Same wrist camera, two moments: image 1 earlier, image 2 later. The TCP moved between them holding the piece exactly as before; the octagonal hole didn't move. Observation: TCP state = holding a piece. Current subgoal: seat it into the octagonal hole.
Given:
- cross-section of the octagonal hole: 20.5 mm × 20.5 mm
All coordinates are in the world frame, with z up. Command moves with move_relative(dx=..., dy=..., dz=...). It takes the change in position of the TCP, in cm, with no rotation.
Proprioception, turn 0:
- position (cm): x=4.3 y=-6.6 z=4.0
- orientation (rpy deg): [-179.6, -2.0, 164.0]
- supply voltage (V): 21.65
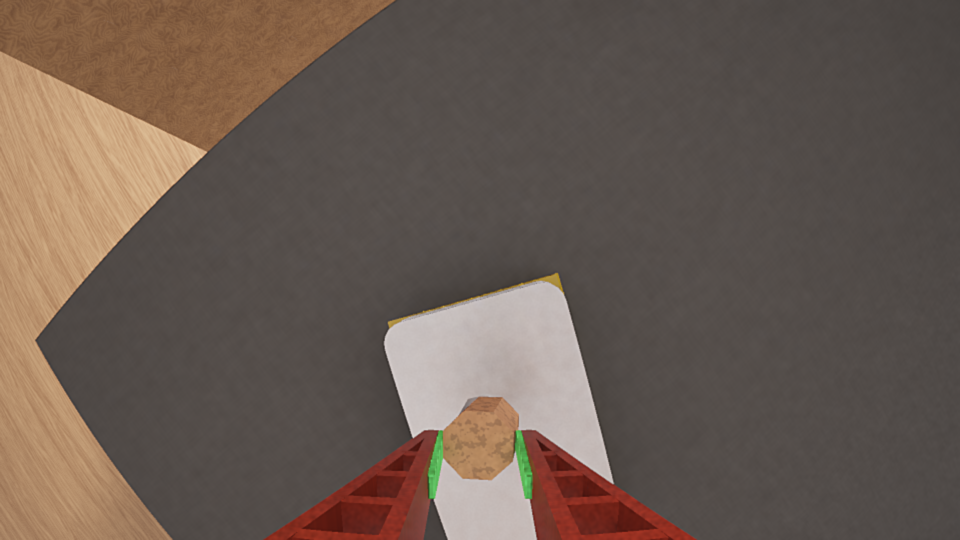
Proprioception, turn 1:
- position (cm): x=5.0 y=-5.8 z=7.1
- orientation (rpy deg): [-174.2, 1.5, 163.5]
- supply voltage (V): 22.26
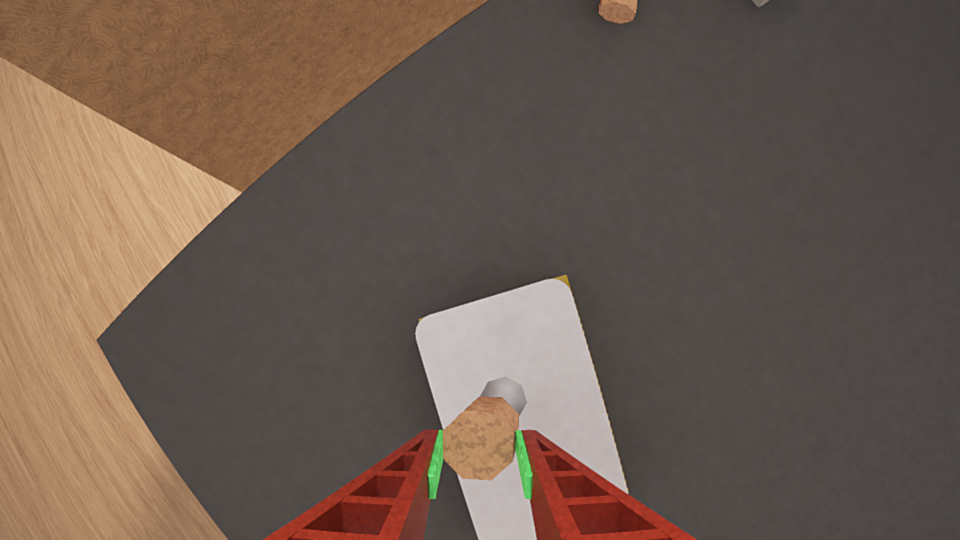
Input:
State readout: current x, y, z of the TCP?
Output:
x=5.0 y=-5.8 z=7.1
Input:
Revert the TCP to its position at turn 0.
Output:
move_relative(dx=-0.7, dy=-0.8, dz=-3.1)
